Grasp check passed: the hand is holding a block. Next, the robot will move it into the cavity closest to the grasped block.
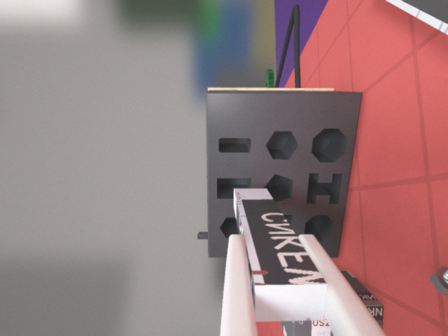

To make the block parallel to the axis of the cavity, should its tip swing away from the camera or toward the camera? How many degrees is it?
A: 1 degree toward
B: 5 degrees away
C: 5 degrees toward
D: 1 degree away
C

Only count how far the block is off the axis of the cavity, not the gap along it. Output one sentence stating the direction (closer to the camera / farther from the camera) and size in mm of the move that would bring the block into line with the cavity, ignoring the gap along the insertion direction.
Move it 2.5 mm farther from the camera.

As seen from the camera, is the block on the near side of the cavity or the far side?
near

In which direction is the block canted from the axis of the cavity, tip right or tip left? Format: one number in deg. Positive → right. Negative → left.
-2

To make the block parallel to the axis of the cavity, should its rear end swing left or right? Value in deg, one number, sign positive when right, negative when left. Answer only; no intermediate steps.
-2
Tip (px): (250, 197)
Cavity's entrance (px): (233, 188)
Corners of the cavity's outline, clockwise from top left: (217, 178), (251, 178), (250, 198), (217, 198)
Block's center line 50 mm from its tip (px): (265, 238)
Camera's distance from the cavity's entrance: 17.8 cm
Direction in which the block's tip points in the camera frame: [-0.03, -0.21, 0.98]
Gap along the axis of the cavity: 2.39 cm
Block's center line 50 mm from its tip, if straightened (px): (261, 248)
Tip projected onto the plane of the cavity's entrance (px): (246, 182)
